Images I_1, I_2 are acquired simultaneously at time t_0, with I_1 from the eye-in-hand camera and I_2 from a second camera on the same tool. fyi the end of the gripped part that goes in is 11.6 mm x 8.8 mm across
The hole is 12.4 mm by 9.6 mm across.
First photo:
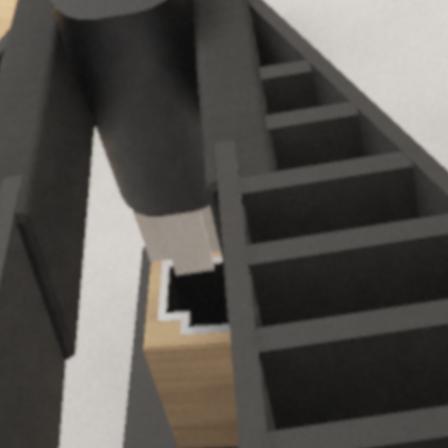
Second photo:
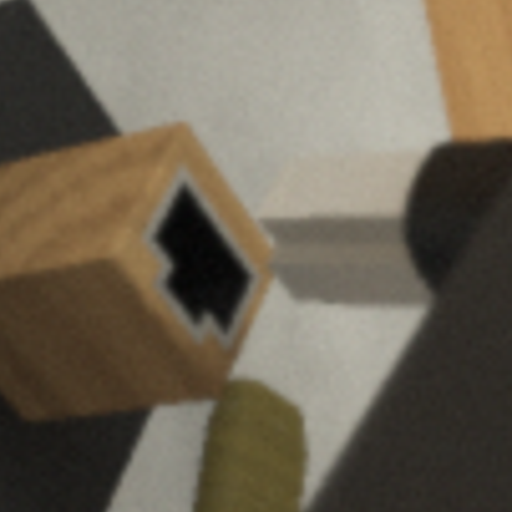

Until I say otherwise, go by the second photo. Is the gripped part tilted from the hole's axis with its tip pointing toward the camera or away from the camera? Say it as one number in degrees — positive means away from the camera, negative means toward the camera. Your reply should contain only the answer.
5
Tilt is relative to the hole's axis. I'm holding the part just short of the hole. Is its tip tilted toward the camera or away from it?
Away from the camera.
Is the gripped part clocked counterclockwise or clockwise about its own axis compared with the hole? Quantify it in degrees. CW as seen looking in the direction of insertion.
Counterclockwise, 6°
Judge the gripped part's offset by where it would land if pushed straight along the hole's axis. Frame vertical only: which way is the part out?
Toward the top
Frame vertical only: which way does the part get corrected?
Toward the bottom
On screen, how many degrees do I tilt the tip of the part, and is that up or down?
7°, down
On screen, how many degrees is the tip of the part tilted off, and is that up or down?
7°, up
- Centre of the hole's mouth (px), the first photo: x=210, y=286
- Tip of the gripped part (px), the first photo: x=192, y=233
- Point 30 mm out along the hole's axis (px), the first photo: x=168, y=138
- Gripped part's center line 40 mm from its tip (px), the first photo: x=137, y=46
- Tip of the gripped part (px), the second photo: x=304, y=232
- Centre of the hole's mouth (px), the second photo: x=204, y=258
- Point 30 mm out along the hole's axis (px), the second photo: x=501, y=205
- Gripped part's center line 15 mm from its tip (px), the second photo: x=451, y=229
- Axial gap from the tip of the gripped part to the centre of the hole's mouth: 11 mm
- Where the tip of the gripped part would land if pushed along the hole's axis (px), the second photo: x=203, y=250
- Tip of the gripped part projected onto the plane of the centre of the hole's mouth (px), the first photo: x=206, y=283
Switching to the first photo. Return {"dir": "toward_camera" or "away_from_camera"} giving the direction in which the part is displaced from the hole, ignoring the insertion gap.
{"dir": "away_from_camera"}
